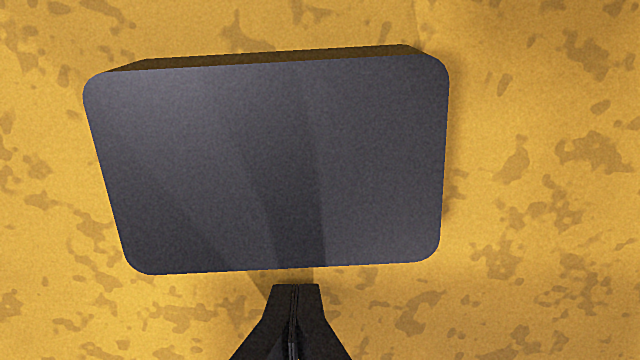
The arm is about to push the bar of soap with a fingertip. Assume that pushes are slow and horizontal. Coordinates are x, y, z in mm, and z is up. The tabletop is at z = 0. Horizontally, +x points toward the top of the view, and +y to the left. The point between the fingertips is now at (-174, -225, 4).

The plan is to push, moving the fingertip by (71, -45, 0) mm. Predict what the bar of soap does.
It slides, and turns counterclockwise by about 40° (seen from above).
